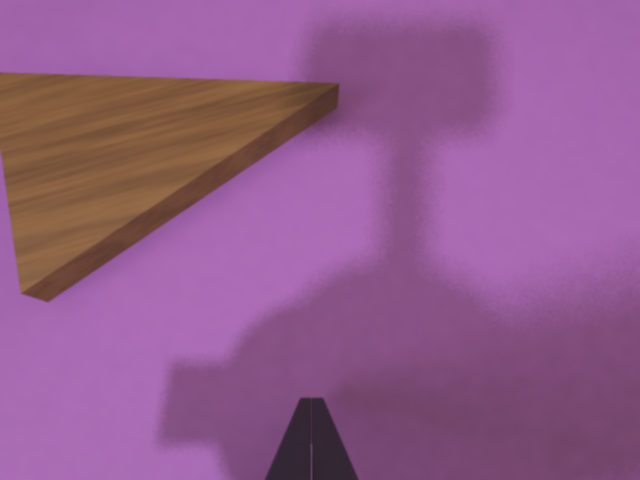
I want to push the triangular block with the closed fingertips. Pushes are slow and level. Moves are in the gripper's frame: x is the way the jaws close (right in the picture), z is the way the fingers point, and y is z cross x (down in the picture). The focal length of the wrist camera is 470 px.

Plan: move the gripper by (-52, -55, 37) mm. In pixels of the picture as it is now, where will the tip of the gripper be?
(141, 174)

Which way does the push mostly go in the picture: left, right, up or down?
up

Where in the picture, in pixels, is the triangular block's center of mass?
(130, 153)

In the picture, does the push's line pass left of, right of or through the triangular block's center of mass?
Through it

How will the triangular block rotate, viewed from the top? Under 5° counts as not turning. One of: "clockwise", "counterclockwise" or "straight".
straight

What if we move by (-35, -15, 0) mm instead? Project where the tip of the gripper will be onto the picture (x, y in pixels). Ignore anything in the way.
(171, 353)
